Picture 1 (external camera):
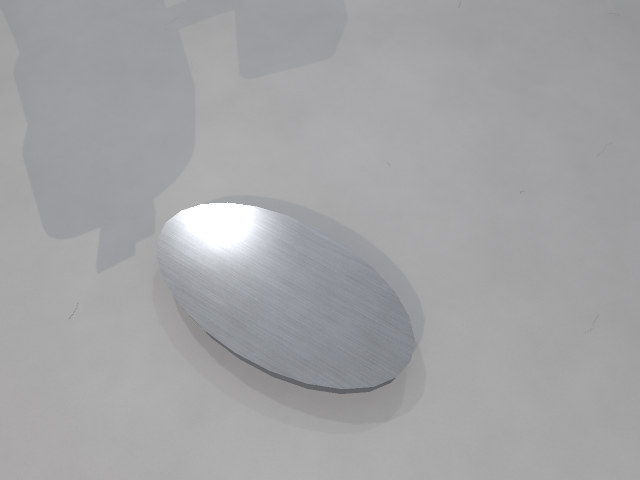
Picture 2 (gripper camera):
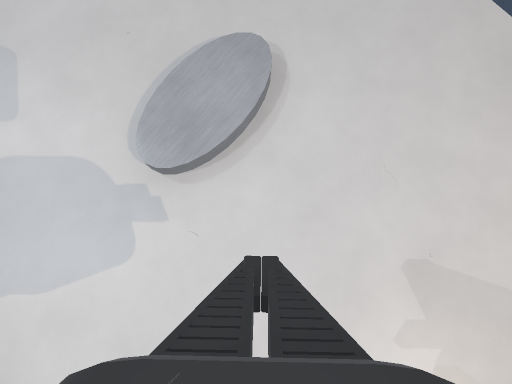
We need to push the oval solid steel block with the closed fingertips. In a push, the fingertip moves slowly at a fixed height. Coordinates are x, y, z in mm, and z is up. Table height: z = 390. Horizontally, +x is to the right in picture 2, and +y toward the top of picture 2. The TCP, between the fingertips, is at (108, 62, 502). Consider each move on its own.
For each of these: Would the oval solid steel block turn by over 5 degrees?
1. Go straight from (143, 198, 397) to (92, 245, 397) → Yes
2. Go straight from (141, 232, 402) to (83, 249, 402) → Yes
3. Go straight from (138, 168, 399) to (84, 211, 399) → Yes
